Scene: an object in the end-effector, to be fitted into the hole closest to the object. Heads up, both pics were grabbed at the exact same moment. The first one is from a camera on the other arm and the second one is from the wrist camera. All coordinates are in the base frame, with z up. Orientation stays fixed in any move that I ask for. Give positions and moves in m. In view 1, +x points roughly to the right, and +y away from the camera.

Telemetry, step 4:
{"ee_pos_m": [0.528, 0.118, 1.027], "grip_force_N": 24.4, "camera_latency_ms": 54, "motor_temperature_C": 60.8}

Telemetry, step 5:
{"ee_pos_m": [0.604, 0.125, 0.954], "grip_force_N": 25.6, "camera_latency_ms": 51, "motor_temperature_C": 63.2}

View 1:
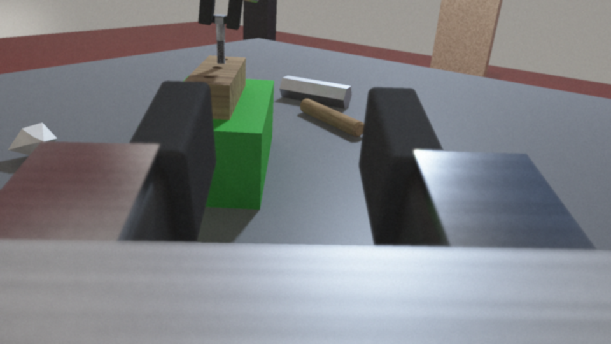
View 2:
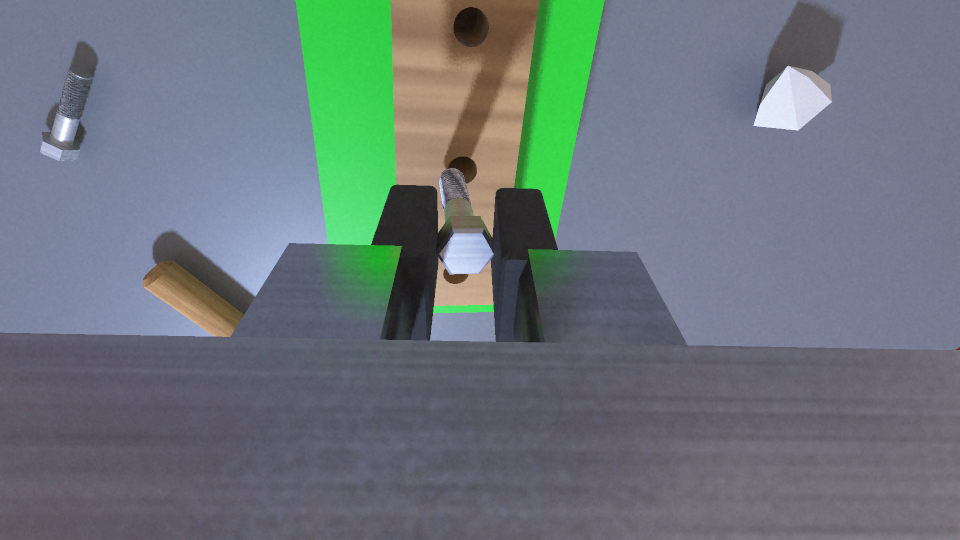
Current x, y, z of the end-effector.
[0.604, 0.125, 0.954]
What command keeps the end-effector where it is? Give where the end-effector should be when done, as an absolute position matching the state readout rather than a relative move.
[0.604, 0.125, 0.954]
